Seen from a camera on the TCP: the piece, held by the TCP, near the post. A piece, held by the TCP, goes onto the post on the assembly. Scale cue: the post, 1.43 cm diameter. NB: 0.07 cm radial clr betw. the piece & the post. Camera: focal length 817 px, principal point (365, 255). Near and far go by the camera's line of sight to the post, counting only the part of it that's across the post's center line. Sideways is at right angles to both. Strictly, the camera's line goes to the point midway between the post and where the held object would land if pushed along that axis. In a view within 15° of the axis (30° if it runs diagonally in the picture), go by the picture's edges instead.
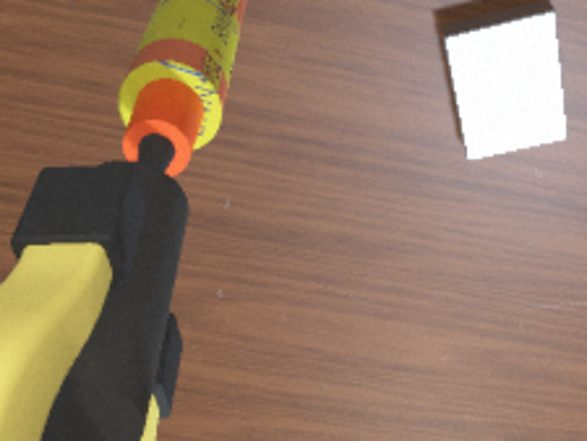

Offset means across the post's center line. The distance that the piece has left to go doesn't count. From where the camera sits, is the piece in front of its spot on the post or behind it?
in front
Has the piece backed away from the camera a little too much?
No
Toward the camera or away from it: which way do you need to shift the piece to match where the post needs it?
Away
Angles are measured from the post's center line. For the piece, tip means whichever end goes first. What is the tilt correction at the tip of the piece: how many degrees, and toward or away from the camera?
5.5° away from the camera
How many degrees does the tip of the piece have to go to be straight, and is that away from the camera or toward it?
5.5°, away from the camera
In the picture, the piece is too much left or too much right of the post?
Too much left
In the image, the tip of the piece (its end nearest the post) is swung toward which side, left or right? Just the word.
left
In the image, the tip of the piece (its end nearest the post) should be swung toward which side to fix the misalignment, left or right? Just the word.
right
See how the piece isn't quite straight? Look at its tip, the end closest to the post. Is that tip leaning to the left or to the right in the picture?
Left
